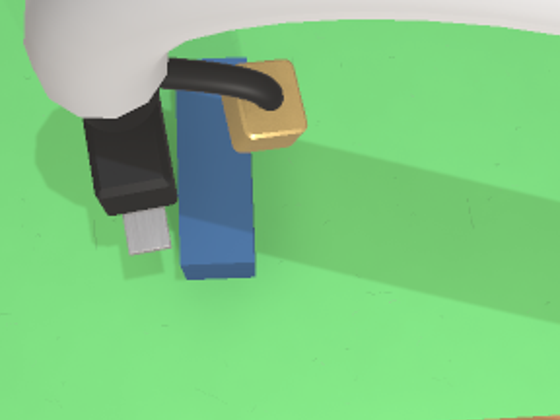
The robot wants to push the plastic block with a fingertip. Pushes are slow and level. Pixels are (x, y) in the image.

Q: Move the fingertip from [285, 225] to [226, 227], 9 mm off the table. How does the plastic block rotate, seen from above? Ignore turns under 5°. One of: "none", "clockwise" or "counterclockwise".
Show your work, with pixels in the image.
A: In the image, it goes mostly left.
The center of mass is at [216, 170]. Projected to the push's height, it's at [217, 176].
The push's line passes below the center of mass.
Pushing left, below the center of mass, turns it clockwise.
Answer: clockwise
